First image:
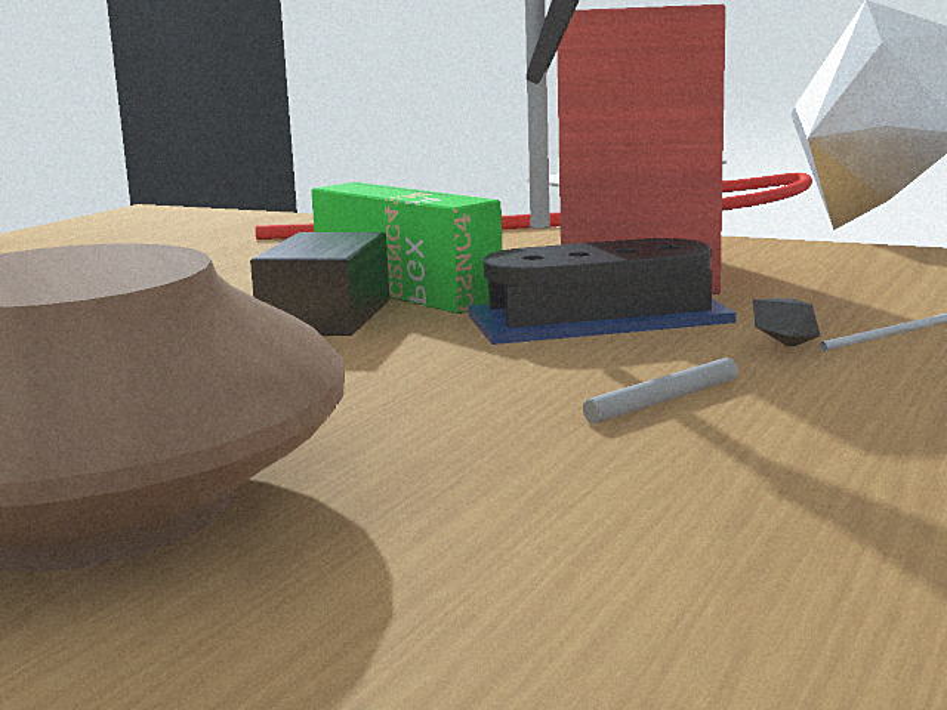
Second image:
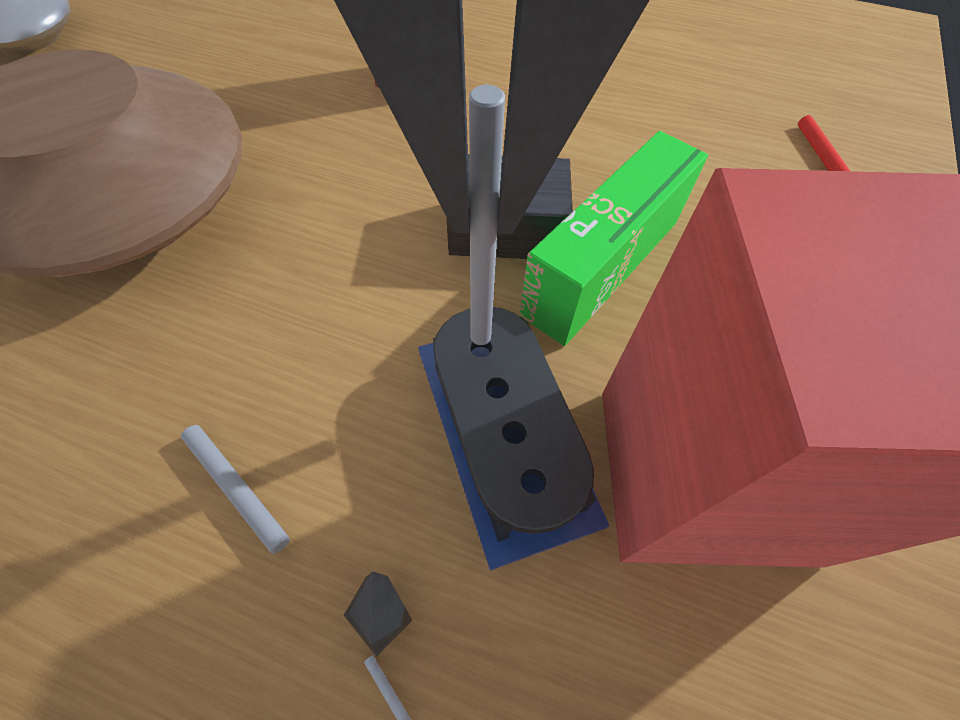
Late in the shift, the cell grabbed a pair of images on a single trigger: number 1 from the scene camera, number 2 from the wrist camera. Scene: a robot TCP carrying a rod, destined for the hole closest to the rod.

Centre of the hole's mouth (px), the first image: [533, 257]
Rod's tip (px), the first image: [540, 227]
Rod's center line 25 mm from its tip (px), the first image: [538, 136]
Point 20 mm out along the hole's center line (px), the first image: [531, 186]
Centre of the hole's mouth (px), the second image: [480, 347]
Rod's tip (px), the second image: [480, 337]
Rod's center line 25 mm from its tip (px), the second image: [482, 276]
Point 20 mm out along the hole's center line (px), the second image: [482, 304]
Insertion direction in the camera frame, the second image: [-0.01, 0.50, 0.87]
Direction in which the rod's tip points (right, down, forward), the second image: [-0.01, 0.50, 0.87]
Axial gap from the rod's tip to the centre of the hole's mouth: 8.6 mm
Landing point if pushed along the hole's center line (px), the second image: [480, 353]
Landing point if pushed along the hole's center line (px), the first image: [540, 257]

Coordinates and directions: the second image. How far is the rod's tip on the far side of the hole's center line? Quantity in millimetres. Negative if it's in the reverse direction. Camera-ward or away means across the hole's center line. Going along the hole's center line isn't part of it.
-2.1

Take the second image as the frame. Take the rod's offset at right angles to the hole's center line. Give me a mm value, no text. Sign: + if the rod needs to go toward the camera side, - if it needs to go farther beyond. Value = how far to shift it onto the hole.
-2.1

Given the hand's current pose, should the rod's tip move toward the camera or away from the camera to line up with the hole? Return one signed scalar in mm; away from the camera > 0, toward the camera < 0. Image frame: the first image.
+0.3

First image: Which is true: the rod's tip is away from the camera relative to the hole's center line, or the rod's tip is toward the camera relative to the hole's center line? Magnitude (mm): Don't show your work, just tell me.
0.3 mm toward
